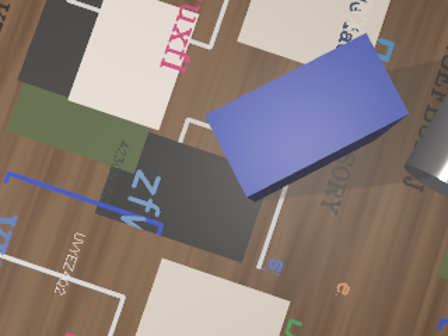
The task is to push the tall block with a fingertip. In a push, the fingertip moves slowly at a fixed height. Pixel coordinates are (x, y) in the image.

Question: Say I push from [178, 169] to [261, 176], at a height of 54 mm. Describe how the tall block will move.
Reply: It slides, and turns counterclockwise by about 15° (seen from above).
